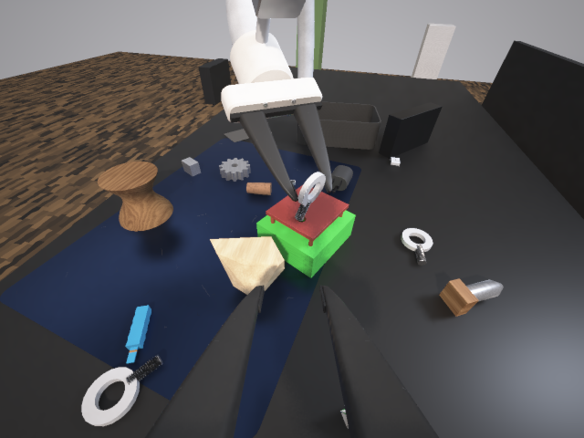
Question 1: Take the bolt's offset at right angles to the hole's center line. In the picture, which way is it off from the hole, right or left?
left

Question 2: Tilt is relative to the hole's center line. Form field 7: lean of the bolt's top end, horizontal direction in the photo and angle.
Right, 18°

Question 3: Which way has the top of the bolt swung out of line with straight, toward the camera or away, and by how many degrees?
Away from the camera, 11°

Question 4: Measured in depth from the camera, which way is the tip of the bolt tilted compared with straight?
Toward the camera

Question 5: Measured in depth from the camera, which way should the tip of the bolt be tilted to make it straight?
Away from the camera
